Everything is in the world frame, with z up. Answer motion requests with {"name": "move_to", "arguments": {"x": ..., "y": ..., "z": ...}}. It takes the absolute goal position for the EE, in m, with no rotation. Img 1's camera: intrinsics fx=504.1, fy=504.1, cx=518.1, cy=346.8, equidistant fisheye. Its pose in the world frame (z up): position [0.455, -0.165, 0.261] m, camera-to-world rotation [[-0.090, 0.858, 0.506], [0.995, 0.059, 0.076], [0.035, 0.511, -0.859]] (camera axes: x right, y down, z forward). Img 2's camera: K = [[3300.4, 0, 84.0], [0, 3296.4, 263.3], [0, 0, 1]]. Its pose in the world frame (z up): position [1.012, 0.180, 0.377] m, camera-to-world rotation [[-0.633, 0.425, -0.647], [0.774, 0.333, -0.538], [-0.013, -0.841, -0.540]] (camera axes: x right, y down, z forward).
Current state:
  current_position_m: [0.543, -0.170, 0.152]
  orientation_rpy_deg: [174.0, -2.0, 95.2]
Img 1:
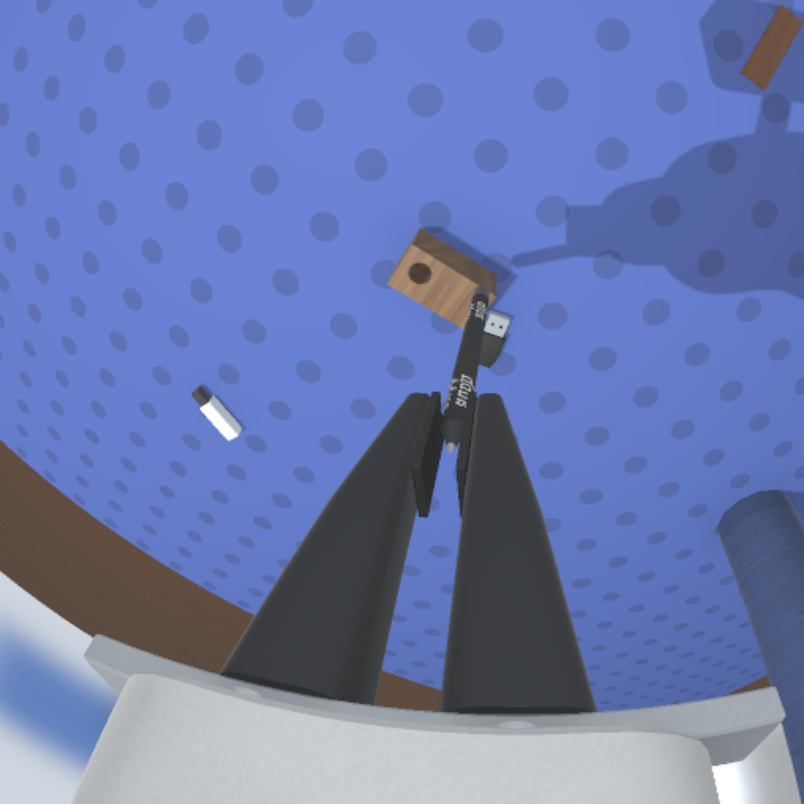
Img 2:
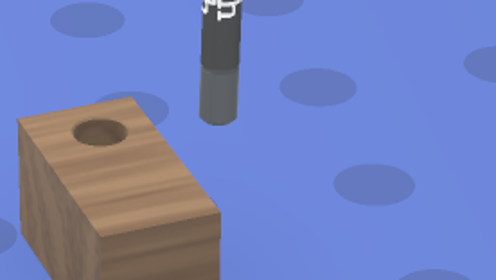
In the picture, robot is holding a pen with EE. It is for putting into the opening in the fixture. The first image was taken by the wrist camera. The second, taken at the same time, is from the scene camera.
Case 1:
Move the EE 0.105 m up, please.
{"name": "move_to", "arguments": {"x": 0.543, "y": -0.170, "z": 0.257}}
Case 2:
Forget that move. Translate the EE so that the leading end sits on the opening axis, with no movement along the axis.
{"name": "move_to", "arguments": {"x": 0.541, "y": -0.202, "z": 0.152}}
